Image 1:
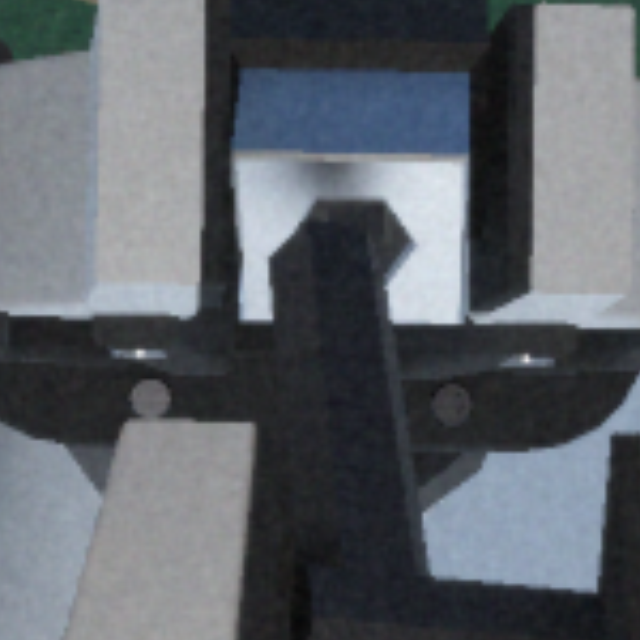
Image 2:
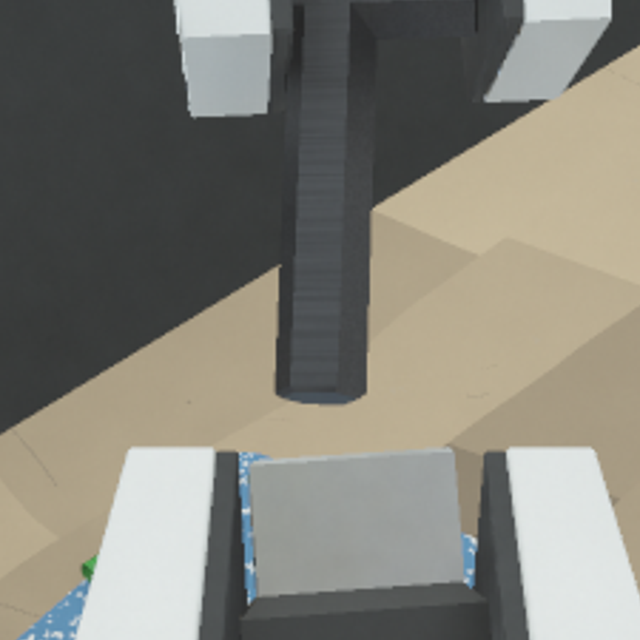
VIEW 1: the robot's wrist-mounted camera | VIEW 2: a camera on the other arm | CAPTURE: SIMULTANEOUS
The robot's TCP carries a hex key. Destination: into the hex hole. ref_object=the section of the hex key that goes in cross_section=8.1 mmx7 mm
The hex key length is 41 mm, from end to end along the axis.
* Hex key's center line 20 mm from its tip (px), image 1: (347, 449)
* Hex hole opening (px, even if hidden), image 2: (345, 460)
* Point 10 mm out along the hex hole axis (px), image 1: (346, 334)
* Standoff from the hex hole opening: 5.7 mm
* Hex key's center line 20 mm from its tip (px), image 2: (327, 176)
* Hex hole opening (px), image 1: (351, 244)
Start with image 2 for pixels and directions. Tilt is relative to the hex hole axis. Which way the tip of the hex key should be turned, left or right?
It should be turned to the right.
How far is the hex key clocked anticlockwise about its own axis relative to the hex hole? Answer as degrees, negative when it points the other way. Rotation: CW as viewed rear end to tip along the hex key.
-12
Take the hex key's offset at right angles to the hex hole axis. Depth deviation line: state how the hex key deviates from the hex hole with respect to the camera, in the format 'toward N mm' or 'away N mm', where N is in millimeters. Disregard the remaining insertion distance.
away 2.8 mm
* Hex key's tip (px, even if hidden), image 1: (325, 260)
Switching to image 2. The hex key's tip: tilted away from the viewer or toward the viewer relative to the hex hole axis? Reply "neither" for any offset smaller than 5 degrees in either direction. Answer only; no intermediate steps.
neither
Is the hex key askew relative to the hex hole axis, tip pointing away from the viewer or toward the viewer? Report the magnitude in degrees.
Toward, 3 degrees
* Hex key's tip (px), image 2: (319, 398)
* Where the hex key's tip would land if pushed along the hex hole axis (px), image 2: (324, 464)
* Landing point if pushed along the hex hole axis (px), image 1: (329, 210)
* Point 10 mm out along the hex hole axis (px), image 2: (336, 343)
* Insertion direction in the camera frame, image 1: [-0.01, -0.66, 0.75]
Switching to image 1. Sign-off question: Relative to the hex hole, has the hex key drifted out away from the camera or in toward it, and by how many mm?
In toward the camera, 2.8 mm
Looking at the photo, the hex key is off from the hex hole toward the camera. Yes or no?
Yes
